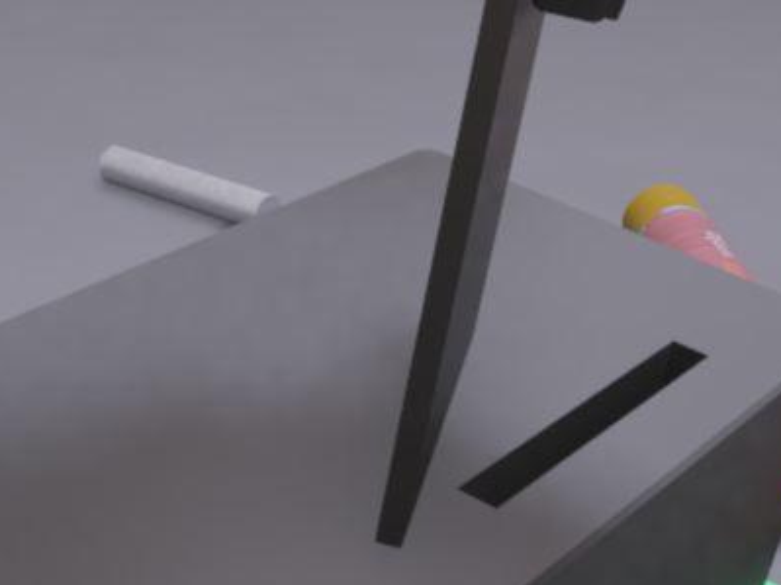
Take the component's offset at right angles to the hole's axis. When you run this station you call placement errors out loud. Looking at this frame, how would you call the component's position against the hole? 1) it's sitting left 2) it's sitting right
1
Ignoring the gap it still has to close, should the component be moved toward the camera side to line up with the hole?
No
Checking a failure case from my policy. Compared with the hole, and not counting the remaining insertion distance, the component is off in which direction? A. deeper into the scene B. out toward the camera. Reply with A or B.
B
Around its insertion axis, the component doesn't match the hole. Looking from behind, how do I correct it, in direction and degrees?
Clockwise by 23°
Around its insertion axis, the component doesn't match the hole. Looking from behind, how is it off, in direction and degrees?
Counter-clockwise by 23°
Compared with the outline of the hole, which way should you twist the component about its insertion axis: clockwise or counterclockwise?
Twist it clockwise.
